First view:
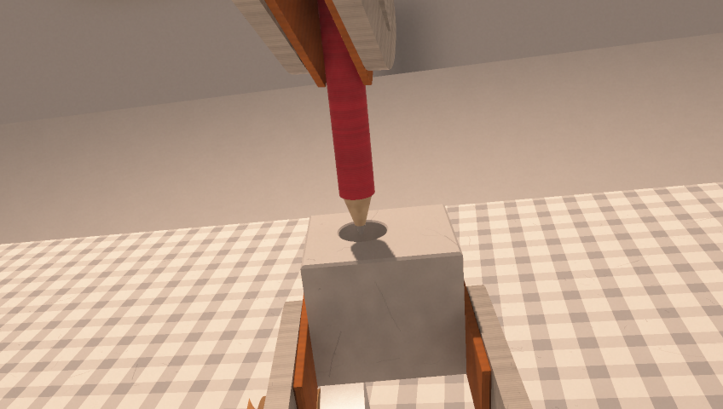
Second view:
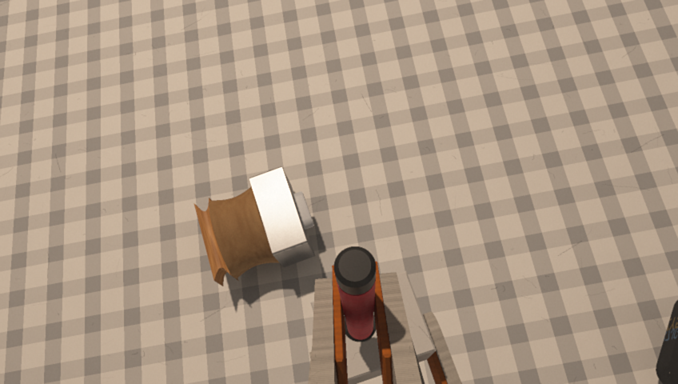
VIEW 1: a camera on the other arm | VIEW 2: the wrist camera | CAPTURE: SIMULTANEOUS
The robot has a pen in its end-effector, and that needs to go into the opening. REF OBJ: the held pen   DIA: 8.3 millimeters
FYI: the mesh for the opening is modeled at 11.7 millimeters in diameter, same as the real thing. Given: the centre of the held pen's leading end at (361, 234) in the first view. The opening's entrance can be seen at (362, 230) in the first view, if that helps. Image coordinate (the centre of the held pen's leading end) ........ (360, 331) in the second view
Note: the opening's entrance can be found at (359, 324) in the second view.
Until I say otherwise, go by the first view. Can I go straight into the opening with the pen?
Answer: Not yet. Move the pen 2 mm away from the camera. Then guide it straight in.
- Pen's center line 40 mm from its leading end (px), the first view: (344, 64)
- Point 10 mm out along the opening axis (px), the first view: (358, 192)
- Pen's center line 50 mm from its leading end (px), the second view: (358, 302)
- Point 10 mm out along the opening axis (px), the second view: (359, 319)
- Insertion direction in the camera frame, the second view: [0.04, 0.38, 0.93]
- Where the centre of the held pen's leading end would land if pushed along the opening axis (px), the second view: (360, 331)
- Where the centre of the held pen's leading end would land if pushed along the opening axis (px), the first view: (361, 234)
